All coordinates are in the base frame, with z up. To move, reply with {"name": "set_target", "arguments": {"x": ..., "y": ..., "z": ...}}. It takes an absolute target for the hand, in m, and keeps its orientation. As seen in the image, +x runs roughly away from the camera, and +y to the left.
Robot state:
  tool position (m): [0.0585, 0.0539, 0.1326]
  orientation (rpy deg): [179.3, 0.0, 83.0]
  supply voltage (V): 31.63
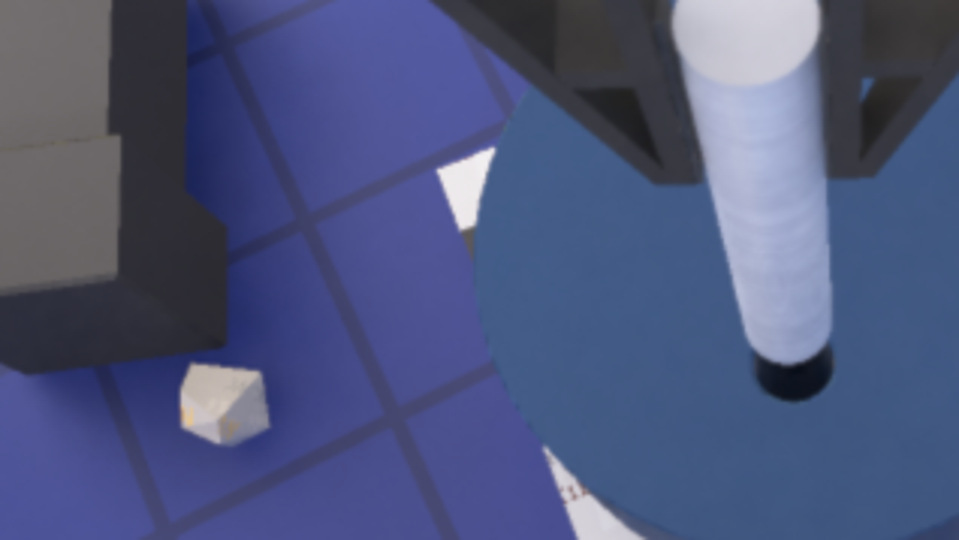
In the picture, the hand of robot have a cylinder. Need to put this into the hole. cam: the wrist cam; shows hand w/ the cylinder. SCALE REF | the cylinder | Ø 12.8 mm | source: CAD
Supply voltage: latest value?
31.63 V
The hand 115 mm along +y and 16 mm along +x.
{"name": "set_target", "arguments": {"x": 0.0745, "y": 0.1689, "z": 0.1326}}
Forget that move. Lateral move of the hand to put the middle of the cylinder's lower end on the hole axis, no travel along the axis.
{"name": "set_target", "arguments": {"x": 0.0586, "y": 0.0539, "z": 0.1326}}
